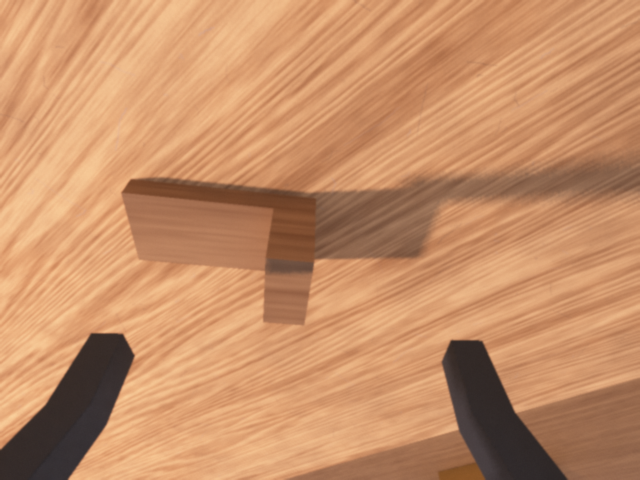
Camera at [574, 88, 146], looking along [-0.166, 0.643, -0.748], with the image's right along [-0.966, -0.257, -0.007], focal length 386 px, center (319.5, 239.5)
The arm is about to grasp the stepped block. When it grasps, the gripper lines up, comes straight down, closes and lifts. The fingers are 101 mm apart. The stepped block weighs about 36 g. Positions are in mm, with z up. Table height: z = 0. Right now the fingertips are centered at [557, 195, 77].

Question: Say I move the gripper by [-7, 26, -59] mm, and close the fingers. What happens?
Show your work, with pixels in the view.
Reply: Open fingertips: [194, 269] and [405, 274]
Their height above the table: 18 mm
Way in: clear.
The fingers overlap it by 24 mm from their tips.
Width at the pads: 18 mm
Once gripped, the pads press on it head-on.
Weight: about 36 g
Center of mass: [248, 244], 23 mm horizontally from the middle of where it's gripped
The pads can hold that.
Answer: It's held firmly, and lifts cleanly.

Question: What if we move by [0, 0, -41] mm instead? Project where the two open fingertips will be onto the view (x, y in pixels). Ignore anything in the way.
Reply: [168, 255] and [421, 260]

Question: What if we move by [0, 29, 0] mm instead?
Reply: [135, 389] and [409, 393]
